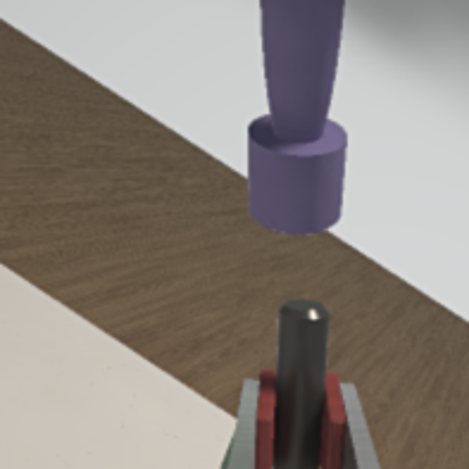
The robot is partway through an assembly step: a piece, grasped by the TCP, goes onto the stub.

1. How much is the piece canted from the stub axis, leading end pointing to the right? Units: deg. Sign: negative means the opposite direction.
+1

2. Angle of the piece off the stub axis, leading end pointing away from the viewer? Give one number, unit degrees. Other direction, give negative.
+20

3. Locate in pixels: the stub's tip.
[304, 305]

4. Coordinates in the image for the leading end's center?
[295, 211]

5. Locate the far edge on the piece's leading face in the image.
[296, 188]

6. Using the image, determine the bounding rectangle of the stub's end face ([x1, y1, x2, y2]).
[285, 299, 324, 311]

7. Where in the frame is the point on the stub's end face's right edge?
[324, 306]

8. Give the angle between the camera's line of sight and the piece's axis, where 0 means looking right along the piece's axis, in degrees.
60

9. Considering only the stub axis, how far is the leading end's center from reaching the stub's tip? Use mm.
11.9 mm

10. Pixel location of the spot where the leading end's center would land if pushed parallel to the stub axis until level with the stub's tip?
[291, 297]

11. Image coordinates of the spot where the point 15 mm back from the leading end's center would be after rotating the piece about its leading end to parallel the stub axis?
[301, 90]

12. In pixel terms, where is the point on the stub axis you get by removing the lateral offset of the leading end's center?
[309, 216]
